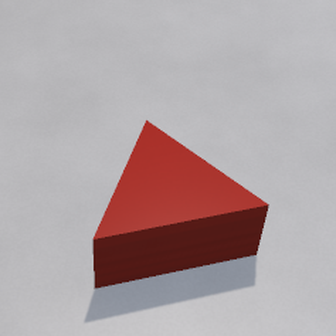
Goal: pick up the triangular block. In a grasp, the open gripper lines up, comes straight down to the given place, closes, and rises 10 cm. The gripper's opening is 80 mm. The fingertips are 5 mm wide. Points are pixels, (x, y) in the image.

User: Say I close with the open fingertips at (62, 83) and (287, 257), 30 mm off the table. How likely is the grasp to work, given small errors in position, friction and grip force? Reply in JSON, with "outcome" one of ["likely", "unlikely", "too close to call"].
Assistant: {"outcome": "unlikely"}
